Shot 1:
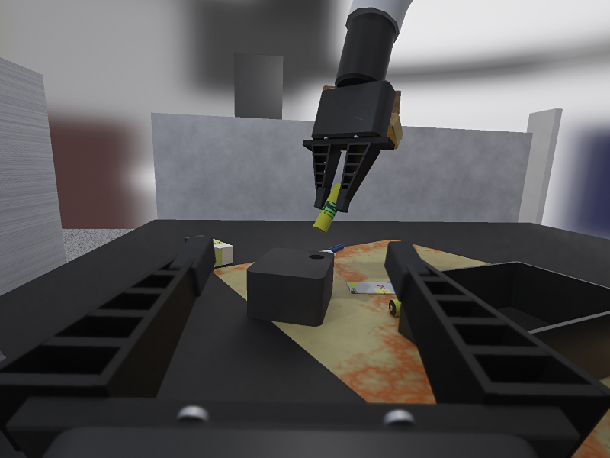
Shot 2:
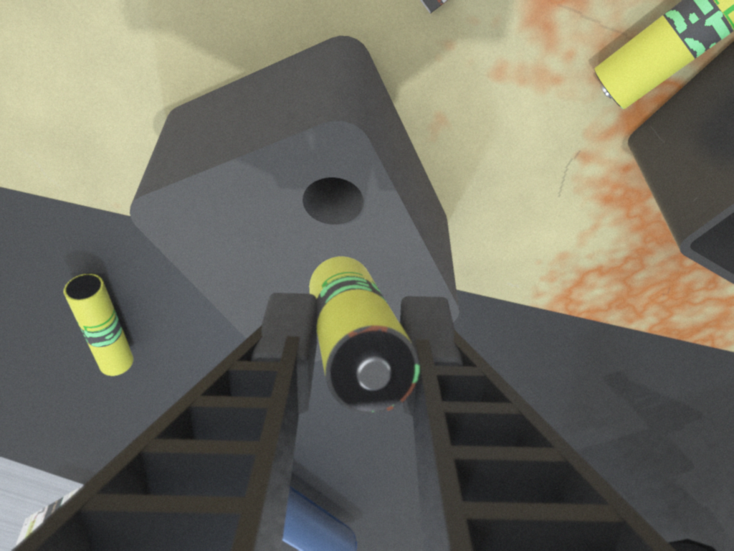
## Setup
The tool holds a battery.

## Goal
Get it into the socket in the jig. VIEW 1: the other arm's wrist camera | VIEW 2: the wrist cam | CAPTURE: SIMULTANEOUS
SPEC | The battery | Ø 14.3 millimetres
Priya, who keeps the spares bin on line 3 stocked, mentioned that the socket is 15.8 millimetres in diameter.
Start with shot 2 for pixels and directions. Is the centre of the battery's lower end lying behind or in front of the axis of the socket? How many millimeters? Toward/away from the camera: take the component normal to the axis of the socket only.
Behind, 1.3 mm
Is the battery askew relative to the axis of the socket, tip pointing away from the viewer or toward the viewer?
Away
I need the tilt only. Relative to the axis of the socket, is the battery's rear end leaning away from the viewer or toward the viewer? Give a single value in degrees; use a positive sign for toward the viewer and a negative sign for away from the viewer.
33.5
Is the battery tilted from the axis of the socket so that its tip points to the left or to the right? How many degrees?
Left, 5.8°
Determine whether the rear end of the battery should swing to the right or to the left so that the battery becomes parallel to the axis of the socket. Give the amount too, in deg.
Left, 5.8°
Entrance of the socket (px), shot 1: [316, 256]
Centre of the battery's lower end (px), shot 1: [319, 230]
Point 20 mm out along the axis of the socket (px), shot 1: [317, 237]
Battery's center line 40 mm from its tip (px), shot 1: [337, 195]
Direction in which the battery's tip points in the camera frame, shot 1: [-0.46, 0.87, -0.18]
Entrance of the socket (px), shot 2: [333, 201]
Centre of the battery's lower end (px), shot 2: [340, 286]
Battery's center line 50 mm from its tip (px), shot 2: [373, 371]
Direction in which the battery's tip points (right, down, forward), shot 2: [-0.14, -0.24, 0.96]
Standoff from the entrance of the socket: 28.1 mm
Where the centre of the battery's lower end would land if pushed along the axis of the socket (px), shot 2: [344, 206]
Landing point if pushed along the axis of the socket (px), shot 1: [318, 257]
